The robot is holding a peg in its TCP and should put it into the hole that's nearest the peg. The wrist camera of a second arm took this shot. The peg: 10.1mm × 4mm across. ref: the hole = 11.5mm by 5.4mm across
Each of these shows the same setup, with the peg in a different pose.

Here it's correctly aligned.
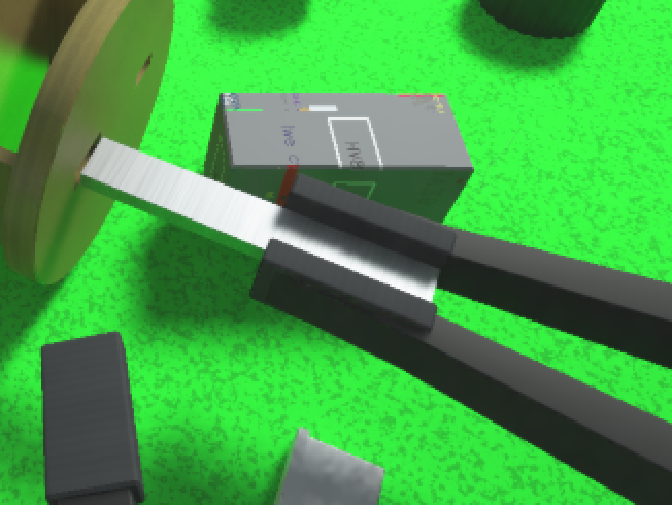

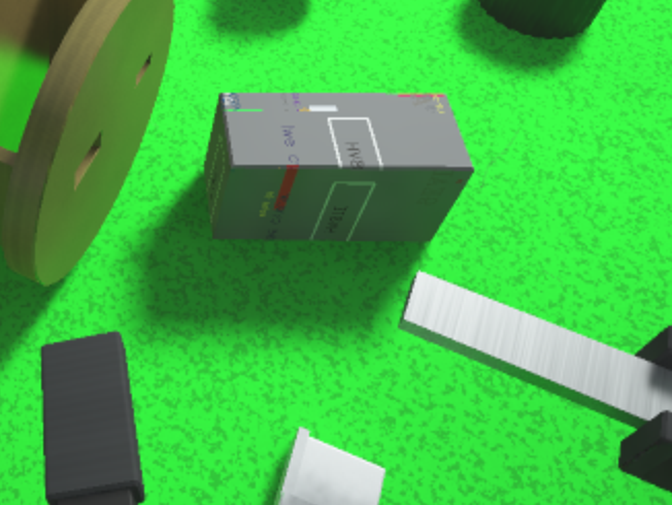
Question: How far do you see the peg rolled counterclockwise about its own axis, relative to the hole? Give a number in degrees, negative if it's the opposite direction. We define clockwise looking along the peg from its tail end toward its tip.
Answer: 4

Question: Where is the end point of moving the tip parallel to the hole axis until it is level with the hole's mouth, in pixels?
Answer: (85, 167)

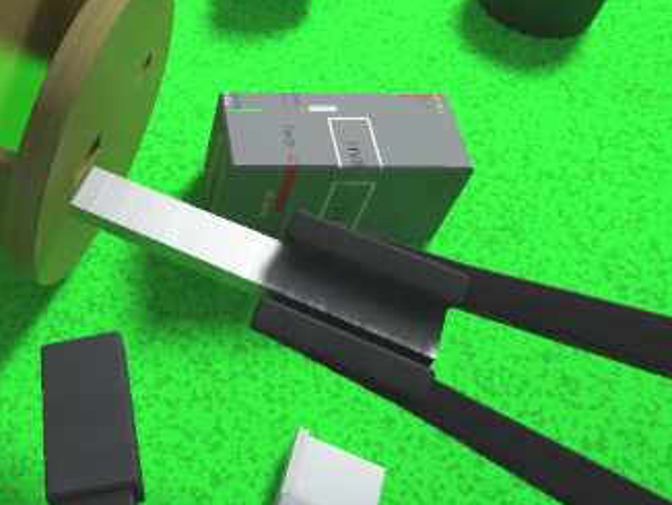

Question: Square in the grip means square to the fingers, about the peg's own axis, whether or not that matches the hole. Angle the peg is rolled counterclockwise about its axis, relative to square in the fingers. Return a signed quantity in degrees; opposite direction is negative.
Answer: -30

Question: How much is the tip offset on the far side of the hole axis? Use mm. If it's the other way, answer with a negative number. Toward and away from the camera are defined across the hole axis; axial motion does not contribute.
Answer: -7.4

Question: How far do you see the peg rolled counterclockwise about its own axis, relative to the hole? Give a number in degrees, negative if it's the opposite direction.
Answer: -3

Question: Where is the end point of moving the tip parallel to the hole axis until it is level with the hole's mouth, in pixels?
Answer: (67, 185)

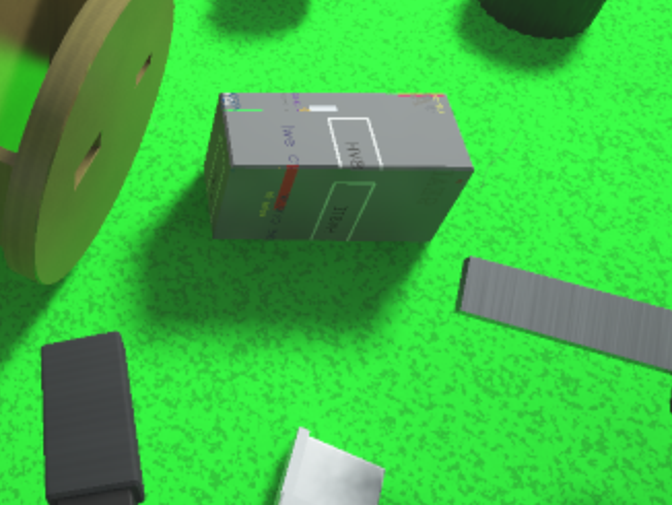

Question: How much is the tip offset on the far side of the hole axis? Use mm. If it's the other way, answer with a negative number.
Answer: 8.4

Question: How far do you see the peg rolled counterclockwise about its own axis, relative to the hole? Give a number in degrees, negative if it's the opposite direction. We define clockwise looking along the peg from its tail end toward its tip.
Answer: 22

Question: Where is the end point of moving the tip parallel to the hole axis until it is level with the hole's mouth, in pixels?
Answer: (105, 143)

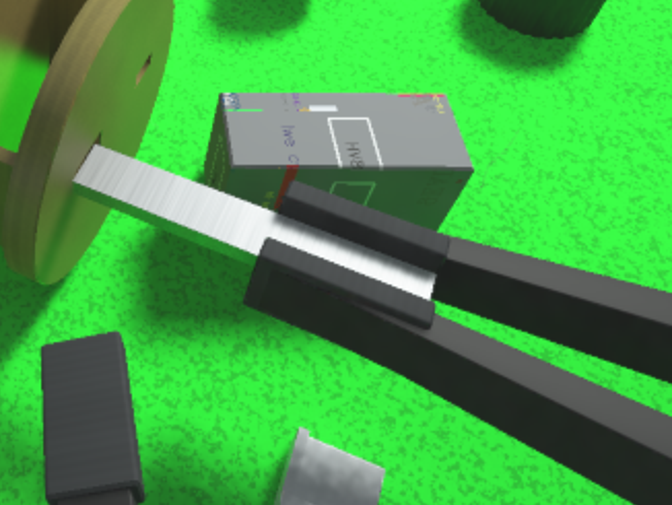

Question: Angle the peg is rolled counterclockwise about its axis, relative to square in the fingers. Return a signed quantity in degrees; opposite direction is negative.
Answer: 10

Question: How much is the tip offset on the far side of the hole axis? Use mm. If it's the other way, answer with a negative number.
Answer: -1.3

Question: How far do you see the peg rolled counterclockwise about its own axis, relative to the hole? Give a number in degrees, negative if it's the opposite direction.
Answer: 0

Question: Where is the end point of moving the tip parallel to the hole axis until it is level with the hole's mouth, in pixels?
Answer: (83, 167)

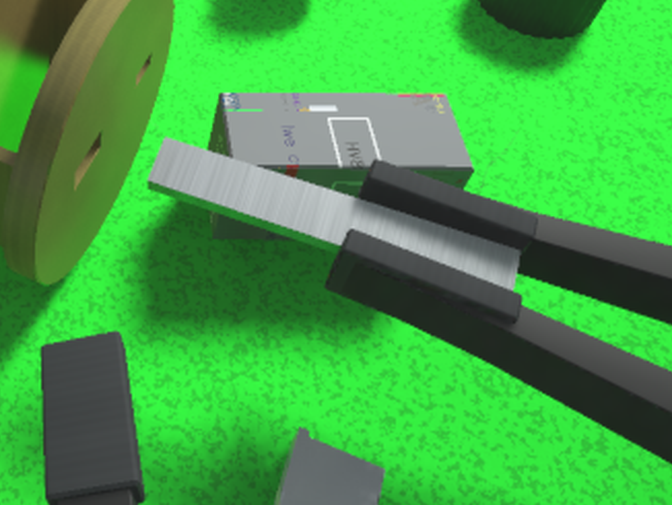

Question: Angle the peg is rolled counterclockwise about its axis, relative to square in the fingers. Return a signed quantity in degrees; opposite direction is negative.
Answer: 11

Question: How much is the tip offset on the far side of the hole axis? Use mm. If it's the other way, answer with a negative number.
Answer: 2.1

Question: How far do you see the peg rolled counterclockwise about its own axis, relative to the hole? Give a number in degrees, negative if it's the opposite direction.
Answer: 11

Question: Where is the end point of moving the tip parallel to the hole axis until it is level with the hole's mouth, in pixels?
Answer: (98, 140)

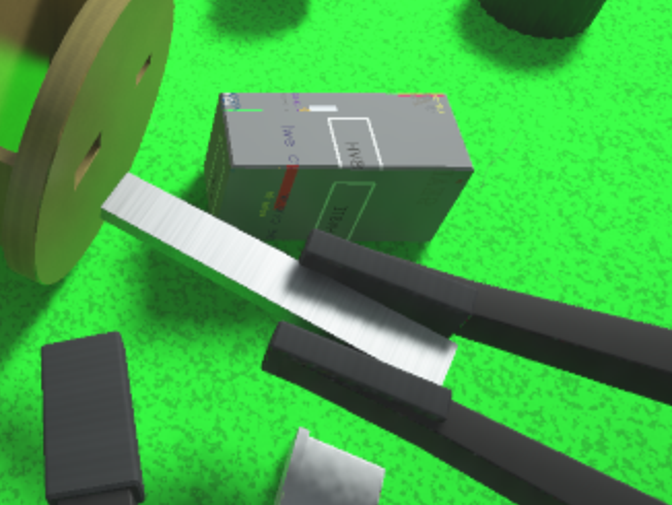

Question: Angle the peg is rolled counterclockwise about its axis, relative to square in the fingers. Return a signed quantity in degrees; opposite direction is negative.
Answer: -9

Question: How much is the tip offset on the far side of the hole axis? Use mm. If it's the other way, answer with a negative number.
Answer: 2.0

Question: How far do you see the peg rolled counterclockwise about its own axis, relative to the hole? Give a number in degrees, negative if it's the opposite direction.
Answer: 0

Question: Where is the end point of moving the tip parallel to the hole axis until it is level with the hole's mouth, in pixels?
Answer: (82, 181)

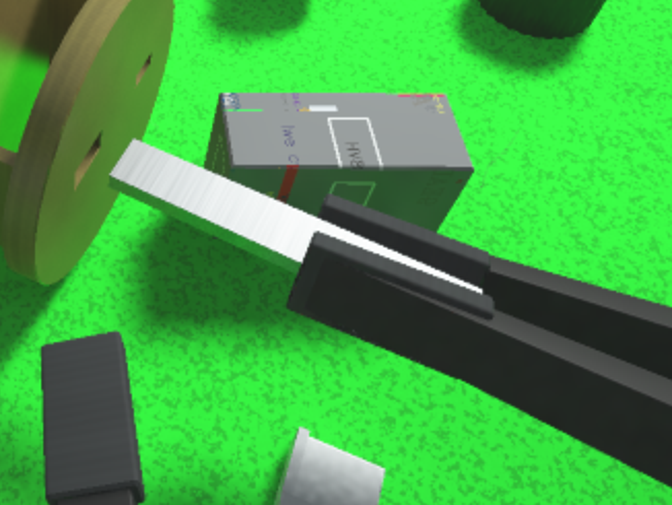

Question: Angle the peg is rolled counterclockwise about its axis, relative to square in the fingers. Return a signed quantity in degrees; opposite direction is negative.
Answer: 28

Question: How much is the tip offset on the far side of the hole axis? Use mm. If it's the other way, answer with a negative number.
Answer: -3.0

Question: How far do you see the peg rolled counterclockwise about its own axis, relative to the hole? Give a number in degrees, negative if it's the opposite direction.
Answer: 0

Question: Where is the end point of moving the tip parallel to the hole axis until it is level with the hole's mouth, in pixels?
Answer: (88, 149)
